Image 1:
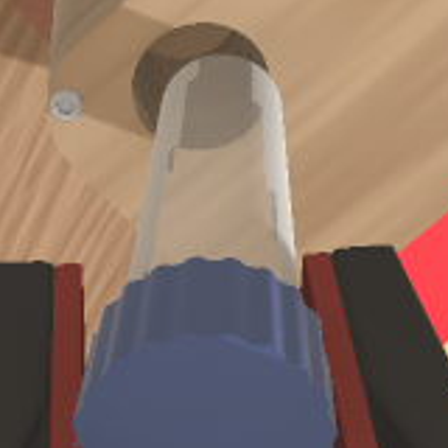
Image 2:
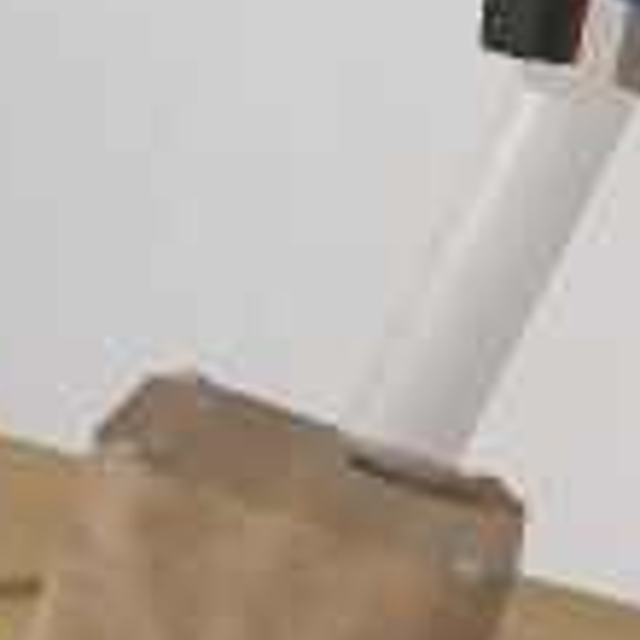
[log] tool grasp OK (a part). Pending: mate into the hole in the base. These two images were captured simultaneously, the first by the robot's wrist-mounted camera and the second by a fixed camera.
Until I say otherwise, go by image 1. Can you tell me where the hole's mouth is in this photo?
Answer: [201, 87]
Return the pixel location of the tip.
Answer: [221, 109]
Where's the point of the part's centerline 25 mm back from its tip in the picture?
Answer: [218, 179]
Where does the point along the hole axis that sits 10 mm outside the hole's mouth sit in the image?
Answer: [207, 117]
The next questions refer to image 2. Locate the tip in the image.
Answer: [388, 463]
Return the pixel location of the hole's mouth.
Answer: [413, 480]
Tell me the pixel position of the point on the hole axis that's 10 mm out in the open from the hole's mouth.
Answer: [438, 408]
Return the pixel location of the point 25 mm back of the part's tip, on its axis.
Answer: [474, 290]
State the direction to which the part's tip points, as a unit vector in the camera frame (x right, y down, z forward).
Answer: [-0.44, 0.88, 0.16]
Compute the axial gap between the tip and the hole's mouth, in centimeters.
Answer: 0.1
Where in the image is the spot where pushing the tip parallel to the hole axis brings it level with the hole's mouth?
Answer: [386, 470]
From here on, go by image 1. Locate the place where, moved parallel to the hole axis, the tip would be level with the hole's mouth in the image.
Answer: [220, 106]
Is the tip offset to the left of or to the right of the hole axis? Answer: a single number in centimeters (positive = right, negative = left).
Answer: 0.2
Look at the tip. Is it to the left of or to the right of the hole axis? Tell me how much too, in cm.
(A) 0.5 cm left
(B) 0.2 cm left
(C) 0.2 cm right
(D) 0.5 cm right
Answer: C
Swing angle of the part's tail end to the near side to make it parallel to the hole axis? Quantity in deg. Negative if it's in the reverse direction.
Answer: -5
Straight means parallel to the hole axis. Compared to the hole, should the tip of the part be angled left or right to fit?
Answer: Left.
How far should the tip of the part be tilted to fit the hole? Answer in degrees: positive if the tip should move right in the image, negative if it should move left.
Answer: -5°
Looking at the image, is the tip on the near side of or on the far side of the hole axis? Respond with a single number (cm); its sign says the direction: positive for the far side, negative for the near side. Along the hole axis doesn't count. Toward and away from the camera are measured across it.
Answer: 0.3
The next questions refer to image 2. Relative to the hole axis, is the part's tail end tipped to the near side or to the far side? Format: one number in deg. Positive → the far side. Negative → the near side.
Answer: 2
